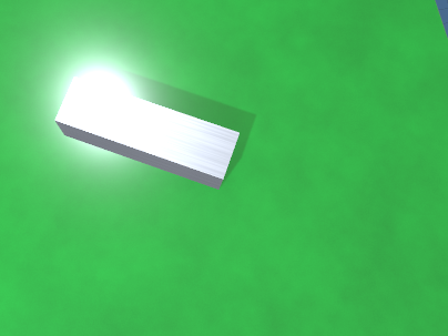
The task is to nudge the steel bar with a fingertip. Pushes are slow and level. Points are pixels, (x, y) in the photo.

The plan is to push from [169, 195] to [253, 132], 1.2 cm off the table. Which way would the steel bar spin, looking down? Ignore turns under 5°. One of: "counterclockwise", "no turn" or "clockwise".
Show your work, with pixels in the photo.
In the photo, it goes mostly right.
The center of mass is at [147, 134].
The push's line passes below the center of mass.
Pushing right, below the center of mass, turns it counterclockwise.
Answer: counterclockwise
